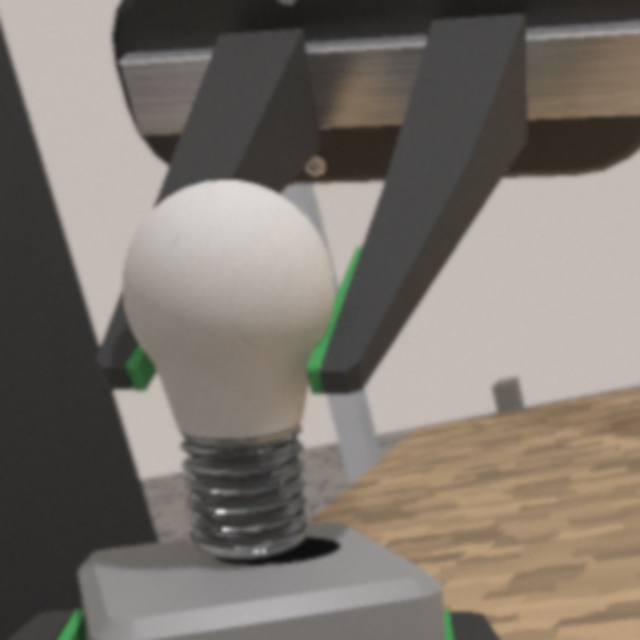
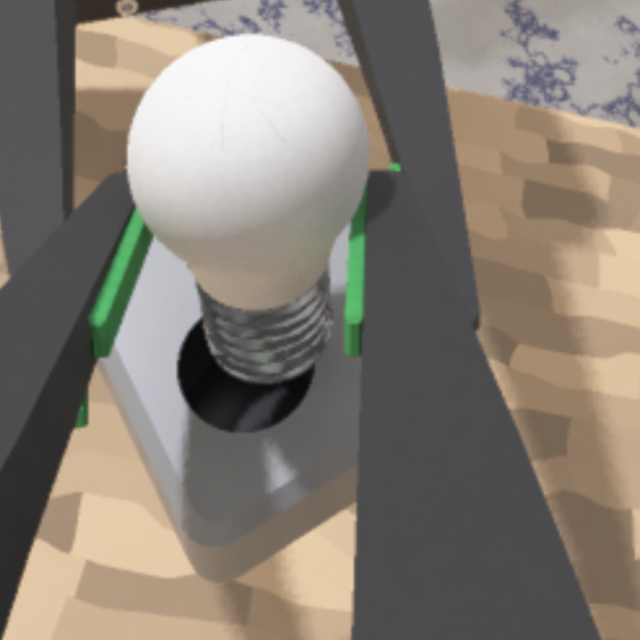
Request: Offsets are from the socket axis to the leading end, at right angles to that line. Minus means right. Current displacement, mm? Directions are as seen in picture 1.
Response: 4 mm
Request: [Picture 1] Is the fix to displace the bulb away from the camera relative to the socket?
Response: Yes
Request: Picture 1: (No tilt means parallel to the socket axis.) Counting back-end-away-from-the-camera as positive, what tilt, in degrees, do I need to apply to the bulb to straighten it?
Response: 10 degrees
